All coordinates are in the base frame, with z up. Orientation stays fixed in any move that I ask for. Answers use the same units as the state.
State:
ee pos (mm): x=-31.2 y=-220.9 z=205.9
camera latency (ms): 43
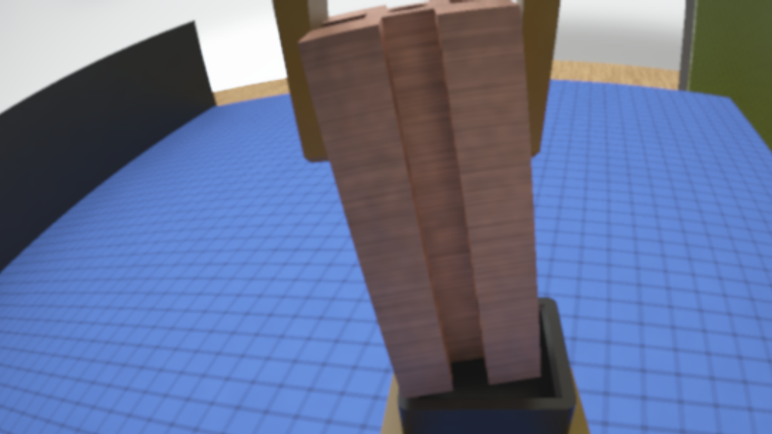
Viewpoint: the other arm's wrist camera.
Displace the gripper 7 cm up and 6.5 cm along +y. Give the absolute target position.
x=-31.2 y=-155.9 z=275.9
